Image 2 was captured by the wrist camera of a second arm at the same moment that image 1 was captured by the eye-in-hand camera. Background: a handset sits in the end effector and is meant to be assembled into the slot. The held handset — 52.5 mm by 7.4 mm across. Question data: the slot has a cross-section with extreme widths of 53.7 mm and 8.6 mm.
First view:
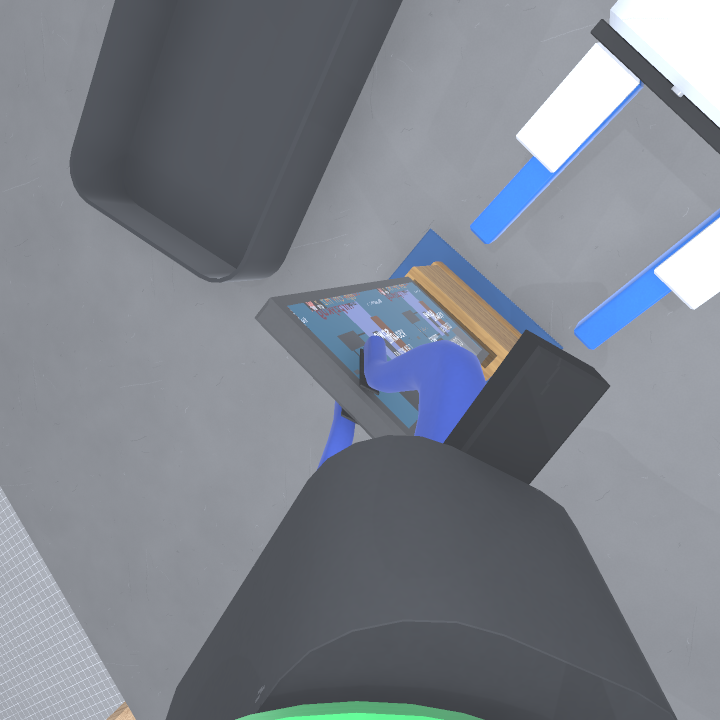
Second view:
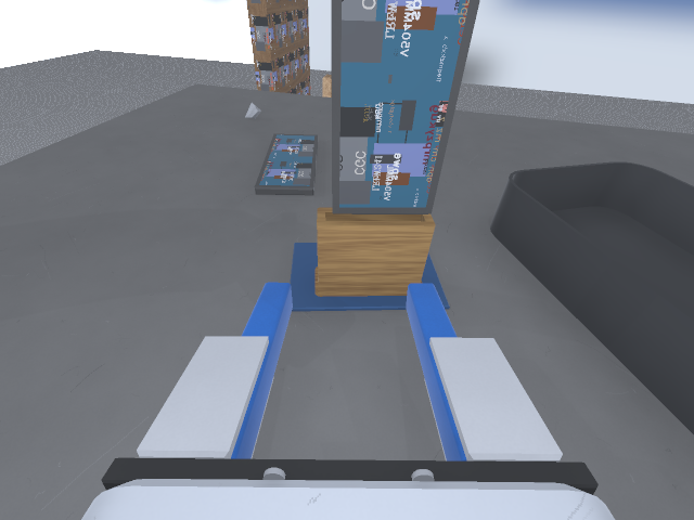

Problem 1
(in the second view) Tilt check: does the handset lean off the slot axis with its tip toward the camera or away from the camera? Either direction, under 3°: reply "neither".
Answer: neither

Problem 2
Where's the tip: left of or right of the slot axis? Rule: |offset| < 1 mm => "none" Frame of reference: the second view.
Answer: right

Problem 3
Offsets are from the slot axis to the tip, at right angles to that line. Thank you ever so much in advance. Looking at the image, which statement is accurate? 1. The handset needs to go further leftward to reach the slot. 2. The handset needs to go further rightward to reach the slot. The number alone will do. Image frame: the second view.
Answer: 1

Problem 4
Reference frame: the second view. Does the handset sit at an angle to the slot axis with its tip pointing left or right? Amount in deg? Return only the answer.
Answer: 0.9° right

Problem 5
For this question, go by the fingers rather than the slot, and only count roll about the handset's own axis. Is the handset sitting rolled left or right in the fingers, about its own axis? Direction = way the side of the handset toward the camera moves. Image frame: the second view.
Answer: left

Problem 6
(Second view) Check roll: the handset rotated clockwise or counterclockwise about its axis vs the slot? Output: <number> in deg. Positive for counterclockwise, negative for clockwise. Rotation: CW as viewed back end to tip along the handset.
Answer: -1.1
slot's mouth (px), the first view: [449, 323]
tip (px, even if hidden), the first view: [443, 319]
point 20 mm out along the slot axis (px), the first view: [439, 328]
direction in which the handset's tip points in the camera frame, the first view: [0.35, -0.18, 0.92]
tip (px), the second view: [381, 211]
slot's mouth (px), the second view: [375, 216]
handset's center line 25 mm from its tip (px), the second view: [385, 168]
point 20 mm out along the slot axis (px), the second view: [379, 183]
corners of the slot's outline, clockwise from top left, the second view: [325, 212], [421, 212], [425, 221], [325, 220]
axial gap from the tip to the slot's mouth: 3.1 mm
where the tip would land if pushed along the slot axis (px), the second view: [380, 216]
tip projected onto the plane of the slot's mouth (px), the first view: [445, 319]
